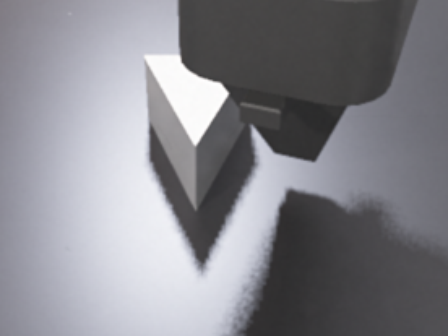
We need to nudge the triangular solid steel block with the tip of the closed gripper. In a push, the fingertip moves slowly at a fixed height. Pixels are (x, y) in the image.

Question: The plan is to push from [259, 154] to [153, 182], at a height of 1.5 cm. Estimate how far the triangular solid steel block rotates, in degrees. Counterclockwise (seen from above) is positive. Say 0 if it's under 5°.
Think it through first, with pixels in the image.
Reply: In the image, it goes mostly left.
The center of mass is at [197, 114]. Projected to the push's height, it's at [197, 109].
The push's line passes below the center of mass.
Pushing left, below the center of mass, turns it clockwise.
Answer: -30
